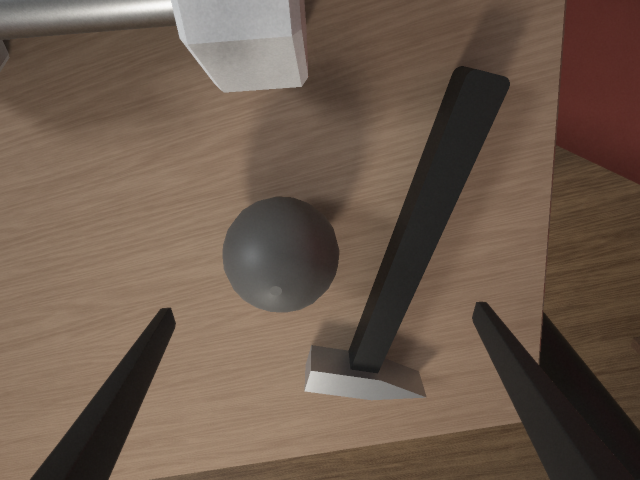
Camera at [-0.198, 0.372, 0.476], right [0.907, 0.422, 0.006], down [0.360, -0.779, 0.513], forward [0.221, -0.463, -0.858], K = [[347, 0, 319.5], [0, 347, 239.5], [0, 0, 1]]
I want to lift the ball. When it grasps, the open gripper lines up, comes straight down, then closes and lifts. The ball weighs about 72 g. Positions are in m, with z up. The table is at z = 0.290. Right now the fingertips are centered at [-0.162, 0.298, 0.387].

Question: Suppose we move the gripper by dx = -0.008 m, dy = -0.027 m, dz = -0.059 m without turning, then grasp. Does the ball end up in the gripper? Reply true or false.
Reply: true

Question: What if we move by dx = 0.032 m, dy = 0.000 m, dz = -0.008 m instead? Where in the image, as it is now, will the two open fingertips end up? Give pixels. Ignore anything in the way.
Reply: [266, 327] and [534, 322]

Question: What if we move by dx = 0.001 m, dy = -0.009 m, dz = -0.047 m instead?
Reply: [207, 257] and [425, 253]

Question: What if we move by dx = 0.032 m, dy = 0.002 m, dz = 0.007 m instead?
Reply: [260, 356] and [561, 350]

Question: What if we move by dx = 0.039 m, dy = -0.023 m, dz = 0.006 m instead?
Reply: [256, 398] and [525, 394]

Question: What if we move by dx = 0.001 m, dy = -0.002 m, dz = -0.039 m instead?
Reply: [206, 257] and [438, 252]

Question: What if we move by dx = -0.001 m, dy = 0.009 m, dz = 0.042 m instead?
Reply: [108, 419] and [568, 411]
